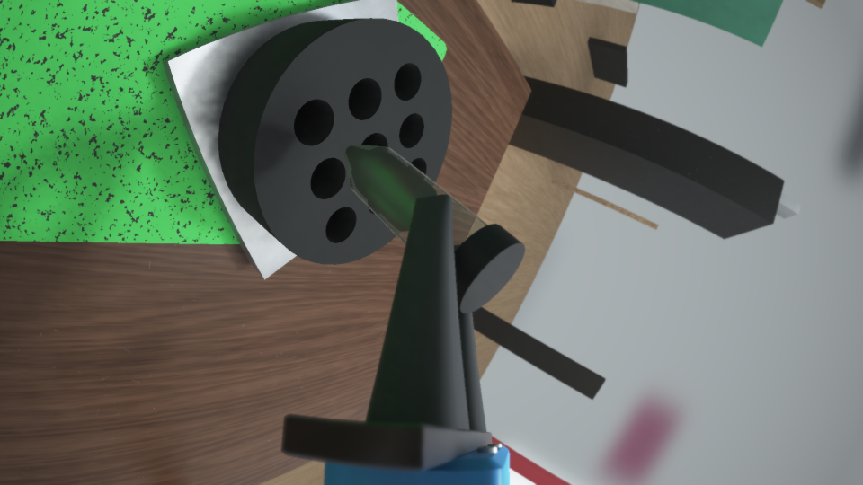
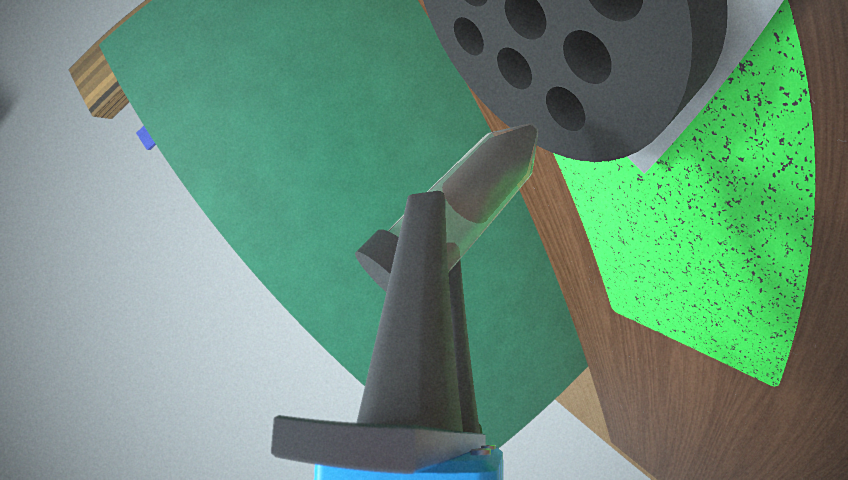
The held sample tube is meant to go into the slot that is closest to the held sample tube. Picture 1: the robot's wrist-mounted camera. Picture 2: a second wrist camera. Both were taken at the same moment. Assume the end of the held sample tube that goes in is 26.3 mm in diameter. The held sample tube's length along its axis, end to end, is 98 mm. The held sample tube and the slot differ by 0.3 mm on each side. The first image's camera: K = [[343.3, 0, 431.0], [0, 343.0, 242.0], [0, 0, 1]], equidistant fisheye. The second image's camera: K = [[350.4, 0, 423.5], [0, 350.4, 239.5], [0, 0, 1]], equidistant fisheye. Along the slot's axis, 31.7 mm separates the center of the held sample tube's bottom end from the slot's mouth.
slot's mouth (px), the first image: [314, 122]
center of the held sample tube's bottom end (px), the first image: [349, 150]
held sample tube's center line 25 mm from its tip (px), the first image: [376, 173]
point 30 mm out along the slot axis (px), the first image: [347, 133]
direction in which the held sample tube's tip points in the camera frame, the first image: [-0.64, -0.60, 0.49]
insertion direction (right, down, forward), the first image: [-0.77, -0.42, 0.48]
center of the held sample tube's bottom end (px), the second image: [532, 129]
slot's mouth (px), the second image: [565, 109]
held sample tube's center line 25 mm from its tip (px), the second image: [504, 159]
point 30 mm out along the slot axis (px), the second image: [528, 135]
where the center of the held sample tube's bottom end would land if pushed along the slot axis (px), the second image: [571, 101]
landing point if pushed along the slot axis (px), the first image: [315, 136]
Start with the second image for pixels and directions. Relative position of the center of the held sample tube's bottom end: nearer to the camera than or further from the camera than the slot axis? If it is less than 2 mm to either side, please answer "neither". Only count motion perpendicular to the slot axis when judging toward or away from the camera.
nearer
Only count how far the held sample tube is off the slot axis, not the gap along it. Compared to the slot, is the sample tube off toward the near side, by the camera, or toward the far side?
Toward the near side, 8.2 mm.
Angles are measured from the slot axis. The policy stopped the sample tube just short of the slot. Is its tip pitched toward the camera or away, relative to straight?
Its tip is pitched away from the camera.
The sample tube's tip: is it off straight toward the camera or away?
Away, by 10.2°.
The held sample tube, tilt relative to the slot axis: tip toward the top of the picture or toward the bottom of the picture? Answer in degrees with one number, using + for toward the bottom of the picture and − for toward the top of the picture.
-7.7
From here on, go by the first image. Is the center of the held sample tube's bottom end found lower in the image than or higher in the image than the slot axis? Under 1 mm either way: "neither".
lower
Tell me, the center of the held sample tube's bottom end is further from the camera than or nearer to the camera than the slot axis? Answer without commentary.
further
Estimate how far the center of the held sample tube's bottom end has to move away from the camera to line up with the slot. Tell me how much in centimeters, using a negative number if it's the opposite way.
-0.42
